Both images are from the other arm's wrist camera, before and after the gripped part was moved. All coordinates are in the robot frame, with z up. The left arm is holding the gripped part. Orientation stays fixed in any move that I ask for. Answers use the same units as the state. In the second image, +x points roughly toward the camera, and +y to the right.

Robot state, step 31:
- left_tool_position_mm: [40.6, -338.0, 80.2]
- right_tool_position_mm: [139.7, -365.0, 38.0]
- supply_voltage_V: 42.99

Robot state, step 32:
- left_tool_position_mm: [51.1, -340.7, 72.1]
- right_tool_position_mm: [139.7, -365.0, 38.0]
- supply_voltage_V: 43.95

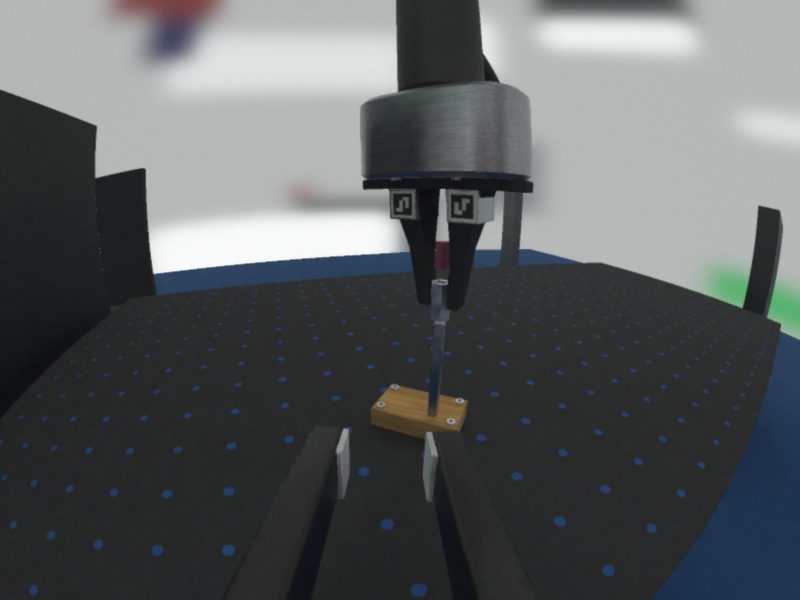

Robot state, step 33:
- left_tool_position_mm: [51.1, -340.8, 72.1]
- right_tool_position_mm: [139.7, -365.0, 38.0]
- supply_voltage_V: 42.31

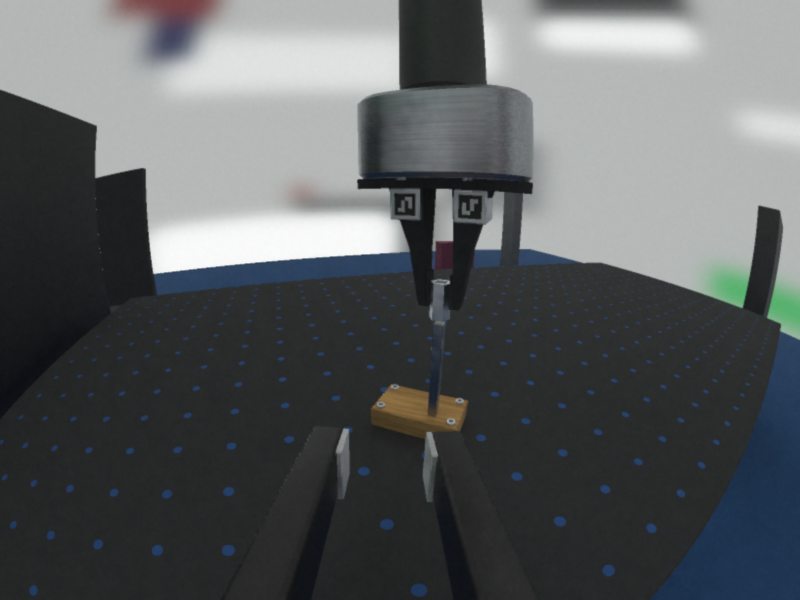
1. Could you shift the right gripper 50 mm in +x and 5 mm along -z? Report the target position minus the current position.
[50.0, 0.0, -5.0]

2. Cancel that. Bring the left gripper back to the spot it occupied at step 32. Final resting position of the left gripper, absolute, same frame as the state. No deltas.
[51.1, -340.7, 72.1]
